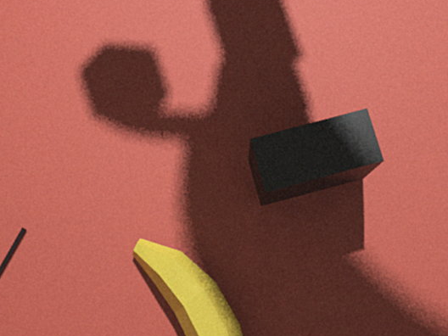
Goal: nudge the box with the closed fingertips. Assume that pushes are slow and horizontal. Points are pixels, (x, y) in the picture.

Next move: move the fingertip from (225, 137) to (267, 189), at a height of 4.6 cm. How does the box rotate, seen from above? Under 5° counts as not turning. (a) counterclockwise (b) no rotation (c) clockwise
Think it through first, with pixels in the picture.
In the picture, it goes mostly down.
The center of mass is at (310, 160). Projected to the push's height, it's at (312, 156).
The push's line passes left of the center of mass.
Pushing down, left of the center of mass, turns it counterclockwise.
Answer: a
